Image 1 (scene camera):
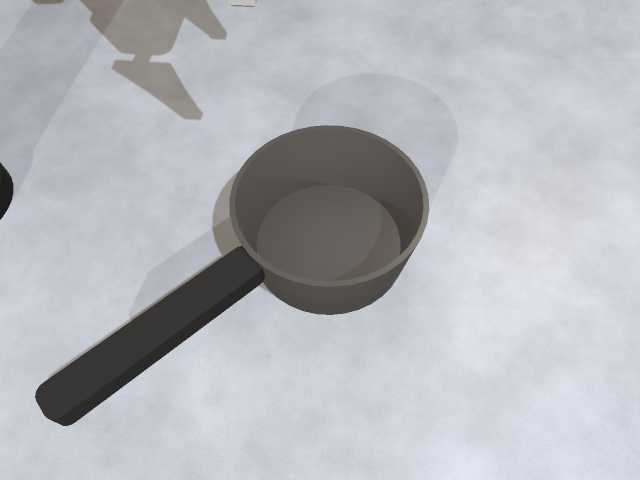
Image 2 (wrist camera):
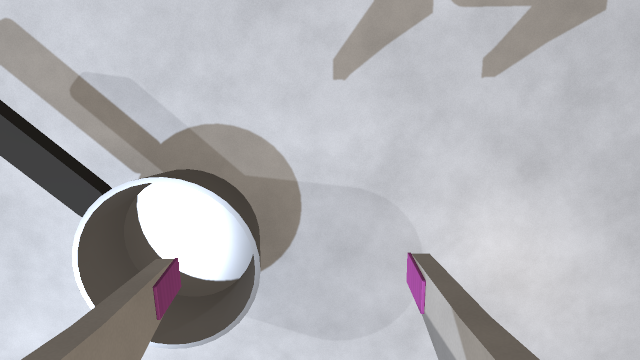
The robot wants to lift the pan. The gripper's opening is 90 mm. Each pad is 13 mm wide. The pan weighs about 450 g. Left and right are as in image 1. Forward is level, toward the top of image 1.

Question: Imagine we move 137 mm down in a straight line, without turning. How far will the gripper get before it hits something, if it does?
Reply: About 101 mm
